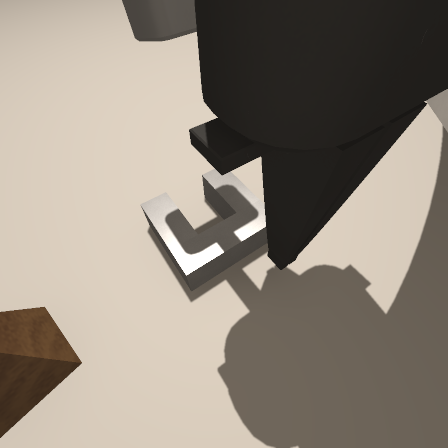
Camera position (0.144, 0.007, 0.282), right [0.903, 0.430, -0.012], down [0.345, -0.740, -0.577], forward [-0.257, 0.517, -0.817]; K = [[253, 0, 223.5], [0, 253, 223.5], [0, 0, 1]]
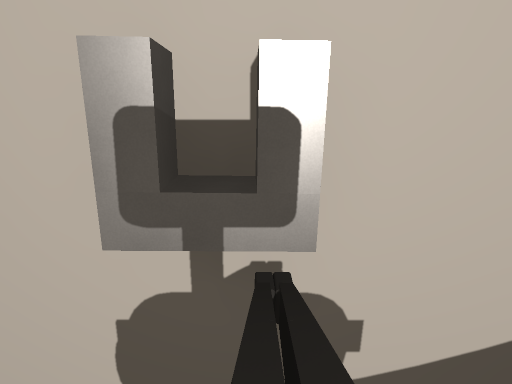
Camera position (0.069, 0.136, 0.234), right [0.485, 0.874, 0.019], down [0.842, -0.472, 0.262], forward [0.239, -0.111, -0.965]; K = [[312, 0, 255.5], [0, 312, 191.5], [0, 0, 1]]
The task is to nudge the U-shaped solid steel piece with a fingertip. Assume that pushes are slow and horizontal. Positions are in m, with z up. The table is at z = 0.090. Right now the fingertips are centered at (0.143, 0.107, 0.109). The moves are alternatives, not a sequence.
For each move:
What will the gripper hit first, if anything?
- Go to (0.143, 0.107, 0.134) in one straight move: Nothing
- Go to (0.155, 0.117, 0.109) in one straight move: Nothing
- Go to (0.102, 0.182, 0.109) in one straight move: The U-shaped solid steel piece
